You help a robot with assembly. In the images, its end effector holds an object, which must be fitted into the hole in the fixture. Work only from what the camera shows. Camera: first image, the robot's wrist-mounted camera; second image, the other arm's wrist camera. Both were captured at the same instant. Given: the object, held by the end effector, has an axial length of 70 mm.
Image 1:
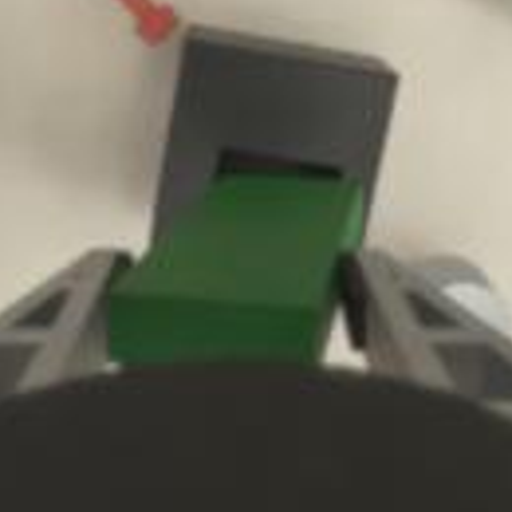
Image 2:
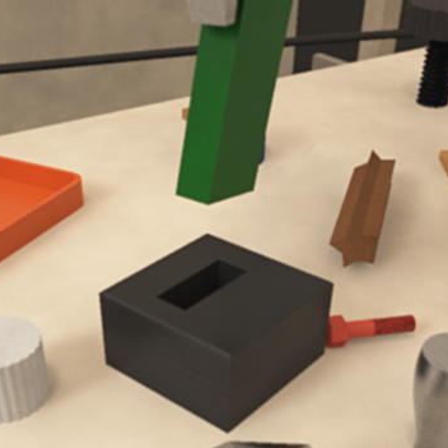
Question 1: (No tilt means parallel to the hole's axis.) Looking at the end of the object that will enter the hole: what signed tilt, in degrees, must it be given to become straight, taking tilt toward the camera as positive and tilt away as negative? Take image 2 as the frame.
-10°
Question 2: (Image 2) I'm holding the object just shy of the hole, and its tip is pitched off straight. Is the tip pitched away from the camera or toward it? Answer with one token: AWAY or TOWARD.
TOWARD
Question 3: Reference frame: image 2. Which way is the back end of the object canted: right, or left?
It's canted right.
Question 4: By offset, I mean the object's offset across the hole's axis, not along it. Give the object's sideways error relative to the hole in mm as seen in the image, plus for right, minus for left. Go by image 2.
+3.5 mm
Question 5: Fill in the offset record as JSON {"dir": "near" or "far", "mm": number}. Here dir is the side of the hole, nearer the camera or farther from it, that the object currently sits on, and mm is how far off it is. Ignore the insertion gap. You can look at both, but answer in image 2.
{"dir": "near", "mm": 3.0}
